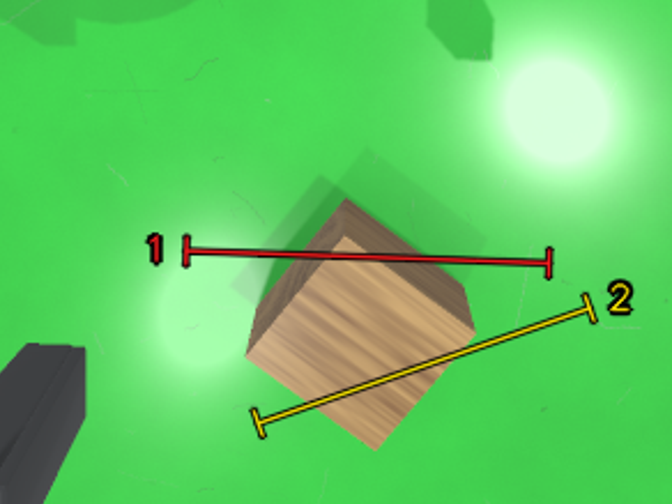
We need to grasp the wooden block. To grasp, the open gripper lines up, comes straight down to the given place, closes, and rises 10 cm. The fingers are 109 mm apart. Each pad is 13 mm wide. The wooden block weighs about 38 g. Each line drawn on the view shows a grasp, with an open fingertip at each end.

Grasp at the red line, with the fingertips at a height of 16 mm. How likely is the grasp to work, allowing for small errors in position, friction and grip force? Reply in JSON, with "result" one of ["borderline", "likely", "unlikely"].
{"result": "unlikely"}
